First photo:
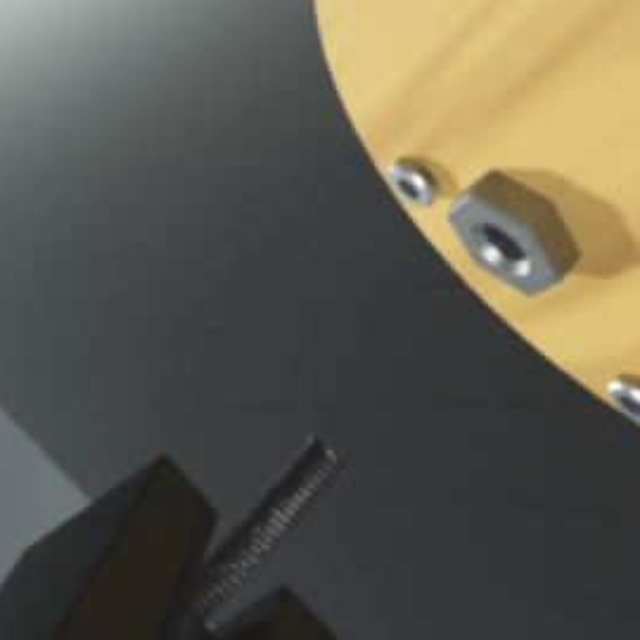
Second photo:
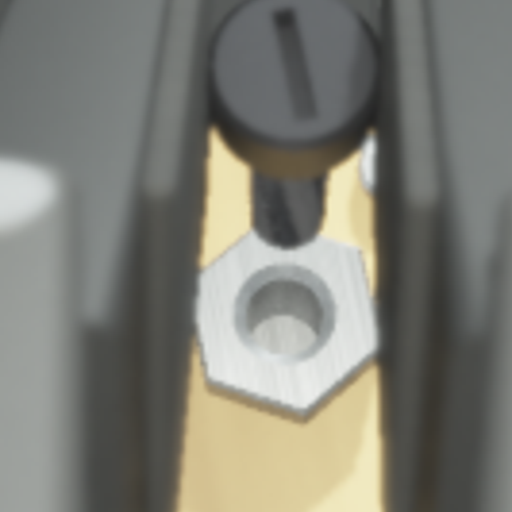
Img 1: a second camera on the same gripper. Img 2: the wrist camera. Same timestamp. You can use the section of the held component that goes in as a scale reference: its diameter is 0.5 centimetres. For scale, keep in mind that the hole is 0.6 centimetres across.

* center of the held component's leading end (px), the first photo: [327, 452]
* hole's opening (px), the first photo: [499, 248]
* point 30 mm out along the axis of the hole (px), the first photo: [325, 453]
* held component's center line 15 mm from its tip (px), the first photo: [221, 571]
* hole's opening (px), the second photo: [284, 314]
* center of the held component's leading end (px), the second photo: [287, 214]
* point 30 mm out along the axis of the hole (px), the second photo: [287, 207]
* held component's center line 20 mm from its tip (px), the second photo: [293, 95]
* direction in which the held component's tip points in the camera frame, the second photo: [-0.01, 0.36, 0.93]
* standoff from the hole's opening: 29.9 mm
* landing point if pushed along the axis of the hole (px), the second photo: [284, 319]
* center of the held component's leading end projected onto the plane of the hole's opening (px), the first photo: [501, 248]
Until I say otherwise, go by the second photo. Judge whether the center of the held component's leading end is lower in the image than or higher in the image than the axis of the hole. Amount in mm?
lower, 0.5 mm
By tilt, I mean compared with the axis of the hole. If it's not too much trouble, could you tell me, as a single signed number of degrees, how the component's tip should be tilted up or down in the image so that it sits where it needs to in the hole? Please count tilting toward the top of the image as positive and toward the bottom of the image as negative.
+3°
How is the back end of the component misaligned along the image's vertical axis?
Tilted up
